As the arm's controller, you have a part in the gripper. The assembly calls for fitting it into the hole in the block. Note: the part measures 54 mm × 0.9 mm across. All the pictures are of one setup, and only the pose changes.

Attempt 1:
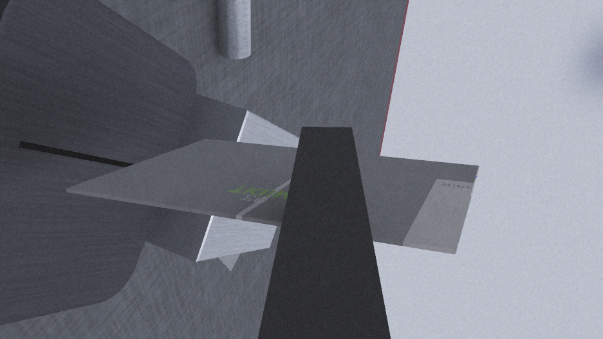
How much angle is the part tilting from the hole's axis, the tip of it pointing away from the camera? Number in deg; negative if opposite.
7
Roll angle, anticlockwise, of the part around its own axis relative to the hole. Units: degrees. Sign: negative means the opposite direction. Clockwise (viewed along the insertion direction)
23
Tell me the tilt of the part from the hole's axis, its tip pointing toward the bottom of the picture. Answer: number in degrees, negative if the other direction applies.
11
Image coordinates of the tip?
[148, 160]
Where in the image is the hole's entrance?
[104, 160]
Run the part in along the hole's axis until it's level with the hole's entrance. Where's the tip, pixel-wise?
[117, 149]
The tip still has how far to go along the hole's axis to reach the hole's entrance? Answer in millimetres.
10.2 mm

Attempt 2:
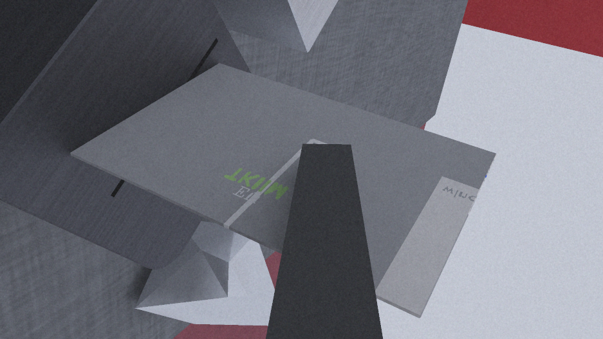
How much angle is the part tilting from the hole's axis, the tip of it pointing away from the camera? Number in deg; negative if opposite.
0
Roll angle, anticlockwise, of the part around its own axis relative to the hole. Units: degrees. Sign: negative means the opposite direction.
-29
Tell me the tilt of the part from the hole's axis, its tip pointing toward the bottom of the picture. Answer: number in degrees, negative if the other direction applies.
0
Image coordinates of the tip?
[155, 102]
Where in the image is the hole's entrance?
[167, 113]
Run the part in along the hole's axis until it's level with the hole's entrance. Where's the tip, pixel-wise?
[154, 102]
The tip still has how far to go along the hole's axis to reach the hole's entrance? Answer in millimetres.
0.1 mm

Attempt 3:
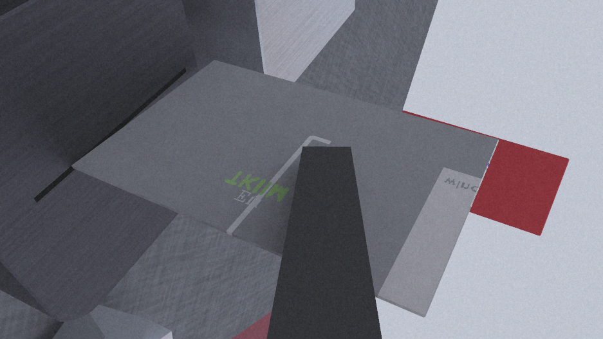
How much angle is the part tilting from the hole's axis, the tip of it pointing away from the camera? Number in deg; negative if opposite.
4
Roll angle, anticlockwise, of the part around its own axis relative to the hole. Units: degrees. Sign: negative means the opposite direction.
-3
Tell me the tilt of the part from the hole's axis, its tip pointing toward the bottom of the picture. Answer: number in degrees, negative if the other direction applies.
0
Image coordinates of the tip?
[152, 106]
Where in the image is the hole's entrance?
[120, 126]
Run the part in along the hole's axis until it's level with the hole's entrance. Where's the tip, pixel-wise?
[148, 105]
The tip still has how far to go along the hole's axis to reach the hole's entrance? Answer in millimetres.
1.3 mm

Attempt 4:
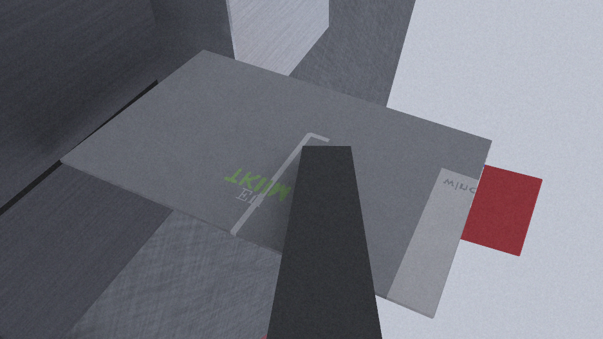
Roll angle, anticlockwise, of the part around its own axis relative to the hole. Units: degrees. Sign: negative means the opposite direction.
0
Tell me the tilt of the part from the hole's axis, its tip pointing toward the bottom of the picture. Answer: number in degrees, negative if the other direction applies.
-4
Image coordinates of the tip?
[141, 97]
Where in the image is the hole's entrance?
[88, 138]
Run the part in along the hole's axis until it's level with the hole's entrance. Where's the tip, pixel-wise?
[130, 94]
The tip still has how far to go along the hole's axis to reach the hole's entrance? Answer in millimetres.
3.5 mm

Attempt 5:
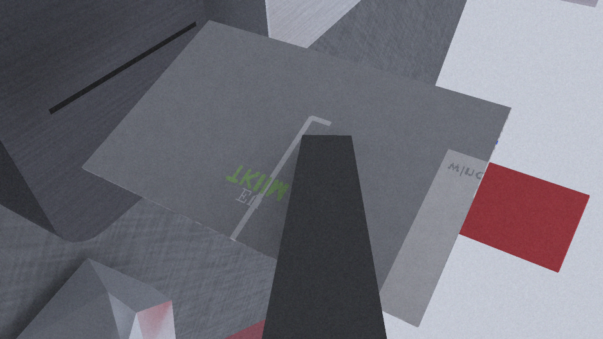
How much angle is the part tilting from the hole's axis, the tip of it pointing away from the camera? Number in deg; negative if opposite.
0
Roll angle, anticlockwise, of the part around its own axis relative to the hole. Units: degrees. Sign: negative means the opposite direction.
17
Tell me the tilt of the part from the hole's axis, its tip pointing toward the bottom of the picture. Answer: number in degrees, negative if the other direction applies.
0
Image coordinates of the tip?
[151, 88]
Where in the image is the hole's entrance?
[132, 62]
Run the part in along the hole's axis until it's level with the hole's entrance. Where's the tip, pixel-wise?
[113, 74]
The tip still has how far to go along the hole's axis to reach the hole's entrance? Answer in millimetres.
13.7 mm

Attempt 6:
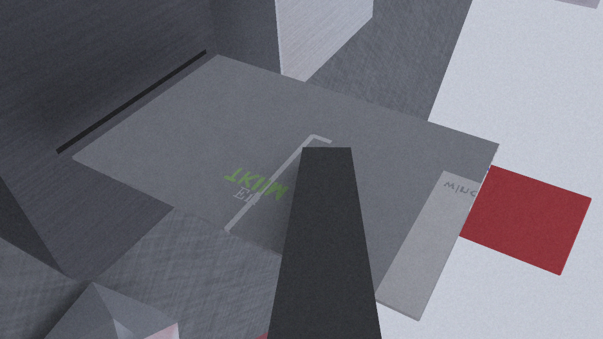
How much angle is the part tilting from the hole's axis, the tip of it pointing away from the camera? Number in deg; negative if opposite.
0
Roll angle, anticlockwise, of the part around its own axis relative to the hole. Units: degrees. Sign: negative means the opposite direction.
0
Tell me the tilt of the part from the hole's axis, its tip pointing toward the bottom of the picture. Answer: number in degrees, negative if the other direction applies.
0
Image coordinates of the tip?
[154, 99]
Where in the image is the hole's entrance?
[141, 94]
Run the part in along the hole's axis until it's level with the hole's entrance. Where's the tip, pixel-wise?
[141, 94]
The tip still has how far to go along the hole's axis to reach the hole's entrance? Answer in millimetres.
4.7 mm
